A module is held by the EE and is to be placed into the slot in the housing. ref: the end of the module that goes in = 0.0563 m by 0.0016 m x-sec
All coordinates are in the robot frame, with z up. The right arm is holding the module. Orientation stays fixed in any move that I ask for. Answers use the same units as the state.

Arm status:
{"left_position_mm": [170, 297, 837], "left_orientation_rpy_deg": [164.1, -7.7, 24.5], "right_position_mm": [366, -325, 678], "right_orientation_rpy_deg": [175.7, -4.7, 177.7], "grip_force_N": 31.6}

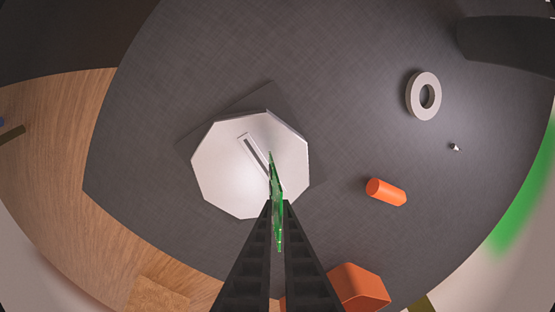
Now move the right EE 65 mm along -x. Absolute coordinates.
[301, -325, 678]
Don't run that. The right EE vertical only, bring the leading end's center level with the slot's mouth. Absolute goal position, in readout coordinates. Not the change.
[366, -325, 668]
